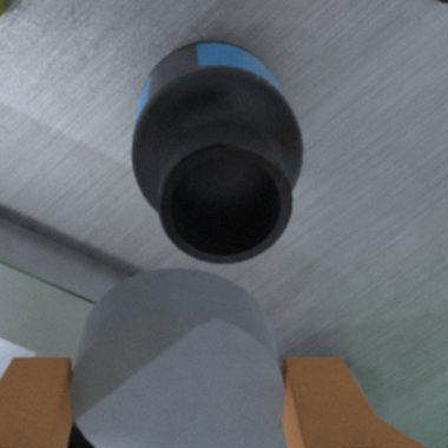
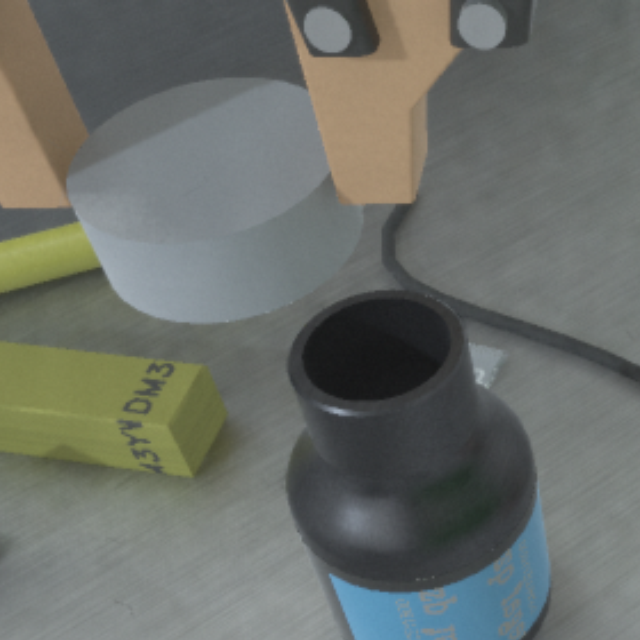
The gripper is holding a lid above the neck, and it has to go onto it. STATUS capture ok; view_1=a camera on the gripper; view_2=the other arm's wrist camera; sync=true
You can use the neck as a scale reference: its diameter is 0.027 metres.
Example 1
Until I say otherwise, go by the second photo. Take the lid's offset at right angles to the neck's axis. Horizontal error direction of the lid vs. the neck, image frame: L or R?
L

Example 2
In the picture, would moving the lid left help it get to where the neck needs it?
No

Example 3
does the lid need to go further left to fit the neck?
no

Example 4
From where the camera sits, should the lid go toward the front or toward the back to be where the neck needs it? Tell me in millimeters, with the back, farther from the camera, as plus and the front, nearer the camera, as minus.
+6.6 mm

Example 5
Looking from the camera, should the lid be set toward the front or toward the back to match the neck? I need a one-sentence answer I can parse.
It should be set toward the back.

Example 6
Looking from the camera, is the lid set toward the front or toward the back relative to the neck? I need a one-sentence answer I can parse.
It is set toward the front.
